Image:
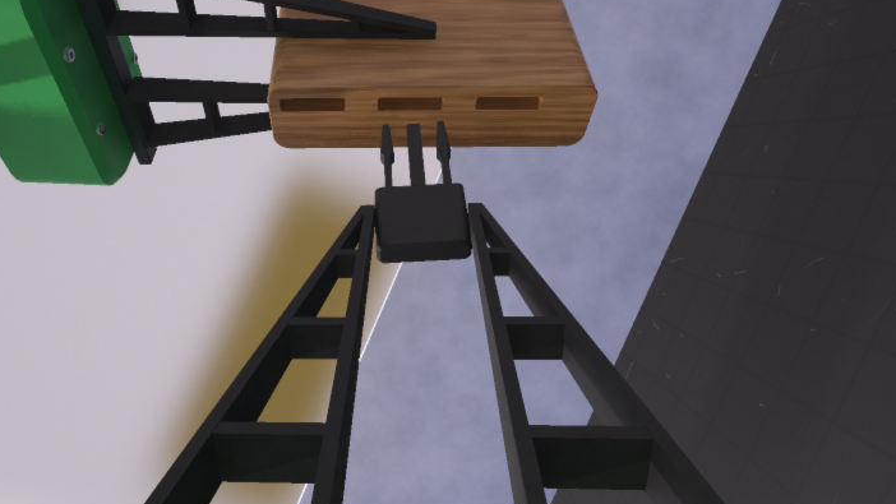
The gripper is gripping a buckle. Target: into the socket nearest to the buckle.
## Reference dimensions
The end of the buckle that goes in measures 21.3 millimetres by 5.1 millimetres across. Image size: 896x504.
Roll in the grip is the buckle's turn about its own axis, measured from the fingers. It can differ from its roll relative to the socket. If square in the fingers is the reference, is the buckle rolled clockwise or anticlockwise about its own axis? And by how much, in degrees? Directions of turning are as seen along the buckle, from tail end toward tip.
0°
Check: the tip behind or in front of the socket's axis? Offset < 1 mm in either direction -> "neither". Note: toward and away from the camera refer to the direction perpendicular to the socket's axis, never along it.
In front
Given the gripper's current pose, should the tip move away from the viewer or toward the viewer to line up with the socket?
Away
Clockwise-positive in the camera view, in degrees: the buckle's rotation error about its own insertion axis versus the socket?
-4°
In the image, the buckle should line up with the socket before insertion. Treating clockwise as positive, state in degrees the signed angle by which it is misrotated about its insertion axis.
-4°
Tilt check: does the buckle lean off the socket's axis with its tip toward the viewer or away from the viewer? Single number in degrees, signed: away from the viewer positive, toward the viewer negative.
1
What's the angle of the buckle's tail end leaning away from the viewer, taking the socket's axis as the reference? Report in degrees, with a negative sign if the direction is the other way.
-1
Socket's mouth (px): [410, 104]
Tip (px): [413, 128]
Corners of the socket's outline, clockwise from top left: [377, 97], [444, 97], [442, 110], [377, 110]
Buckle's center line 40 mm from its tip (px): [421, 227]
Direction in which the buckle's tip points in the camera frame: [-0.01, -0.74, 0.67]
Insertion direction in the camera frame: [-0.01, -0.75, 0.66]
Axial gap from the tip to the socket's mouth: 14 mm
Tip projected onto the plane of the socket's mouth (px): [410, 100]
